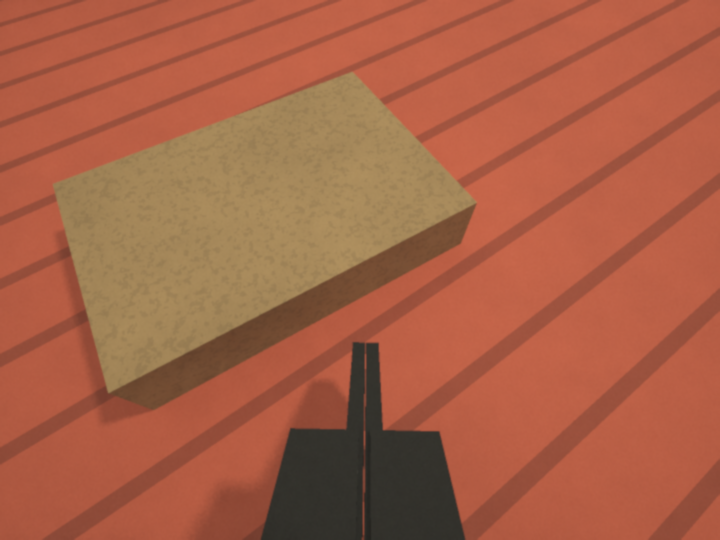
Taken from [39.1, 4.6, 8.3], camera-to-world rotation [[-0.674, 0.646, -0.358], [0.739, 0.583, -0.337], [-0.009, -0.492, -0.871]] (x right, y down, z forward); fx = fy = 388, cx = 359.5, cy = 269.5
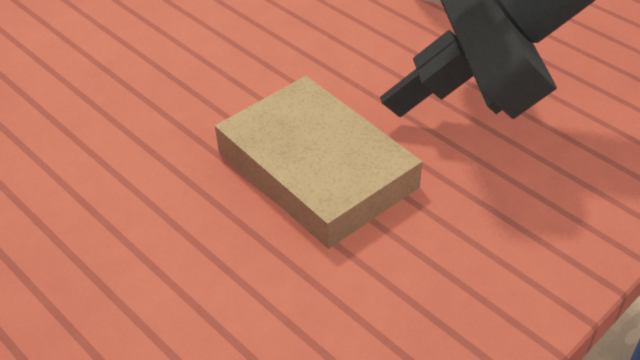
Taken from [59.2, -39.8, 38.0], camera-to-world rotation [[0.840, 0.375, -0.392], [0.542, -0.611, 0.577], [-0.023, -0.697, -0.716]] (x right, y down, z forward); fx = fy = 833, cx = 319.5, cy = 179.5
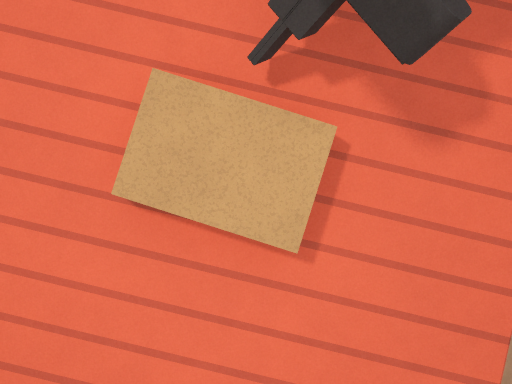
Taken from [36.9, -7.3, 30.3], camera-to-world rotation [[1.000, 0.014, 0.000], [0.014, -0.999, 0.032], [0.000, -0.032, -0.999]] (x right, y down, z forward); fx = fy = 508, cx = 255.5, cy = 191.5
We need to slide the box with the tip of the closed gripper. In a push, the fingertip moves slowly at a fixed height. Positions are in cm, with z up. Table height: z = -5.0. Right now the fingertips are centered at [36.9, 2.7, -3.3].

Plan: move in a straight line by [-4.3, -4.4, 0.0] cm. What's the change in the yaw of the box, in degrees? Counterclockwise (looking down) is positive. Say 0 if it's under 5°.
24

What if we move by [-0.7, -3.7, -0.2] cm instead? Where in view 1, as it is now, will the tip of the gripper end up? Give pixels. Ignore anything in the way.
[297, 287]

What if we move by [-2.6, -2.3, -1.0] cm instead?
[366, 286]

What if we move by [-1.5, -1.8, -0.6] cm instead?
[354, 311]

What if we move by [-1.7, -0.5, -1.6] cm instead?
[386, 341]
